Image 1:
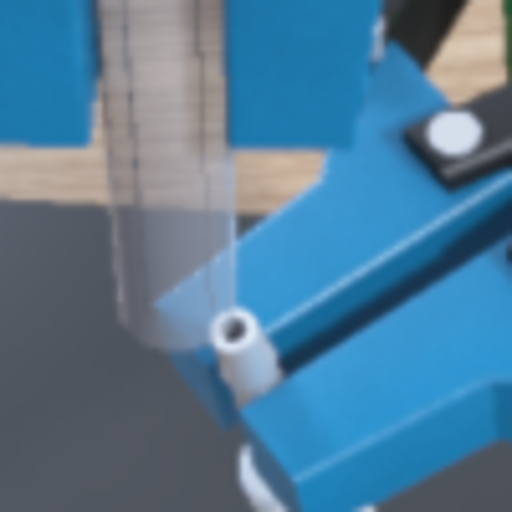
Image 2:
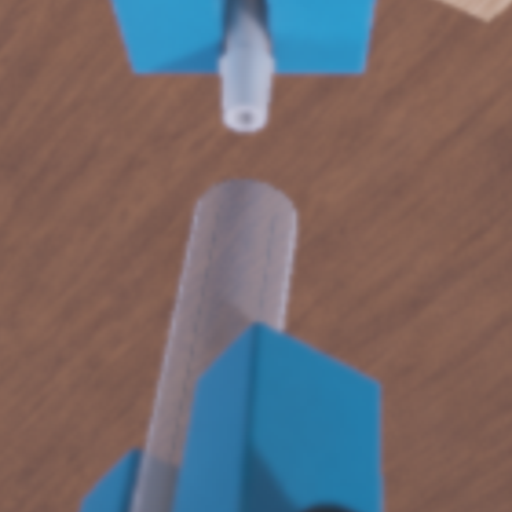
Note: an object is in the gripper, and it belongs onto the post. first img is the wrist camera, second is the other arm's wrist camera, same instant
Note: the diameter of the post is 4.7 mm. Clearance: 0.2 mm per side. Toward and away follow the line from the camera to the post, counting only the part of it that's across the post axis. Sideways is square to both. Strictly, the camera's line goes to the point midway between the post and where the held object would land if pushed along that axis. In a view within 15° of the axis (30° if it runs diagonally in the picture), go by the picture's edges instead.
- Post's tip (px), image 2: (245, 118)
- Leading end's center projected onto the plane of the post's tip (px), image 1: (201, 355)
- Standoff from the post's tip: 8.3 mm
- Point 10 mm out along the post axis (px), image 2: (241, 211)
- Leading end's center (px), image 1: (178, 308)
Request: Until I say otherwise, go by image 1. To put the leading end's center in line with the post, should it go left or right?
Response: Right
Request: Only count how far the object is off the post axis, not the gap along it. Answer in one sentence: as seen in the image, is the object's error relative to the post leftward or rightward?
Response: Its error is leftward.
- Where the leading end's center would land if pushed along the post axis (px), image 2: (249, 139)
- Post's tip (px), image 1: (233, 330)
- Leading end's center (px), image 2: (246, 215)
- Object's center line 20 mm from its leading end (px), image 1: (167, 128)
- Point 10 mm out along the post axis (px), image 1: (207, 272)
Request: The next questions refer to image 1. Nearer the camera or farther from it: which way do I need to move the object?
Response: Farther from it.
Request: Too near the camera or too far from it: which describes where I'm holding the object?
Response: Too near the camera.
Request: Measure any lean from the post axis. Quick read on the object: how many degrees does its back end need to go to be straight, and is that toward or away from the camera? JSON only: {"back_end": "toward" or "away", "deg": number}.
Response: {"back_end": "toward", "deg": 7}
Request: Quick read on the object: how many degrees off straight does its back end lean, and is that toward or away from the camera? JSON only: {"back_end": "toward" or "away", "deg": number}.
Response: {"back_end": "away", "deg": 7}
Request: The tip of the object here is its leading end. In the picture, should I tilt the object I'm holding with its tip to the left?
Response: No
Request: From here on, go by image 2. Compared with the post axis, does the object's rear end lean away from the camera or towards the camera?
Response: Towards
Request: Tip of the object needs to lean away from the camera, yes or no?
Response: No
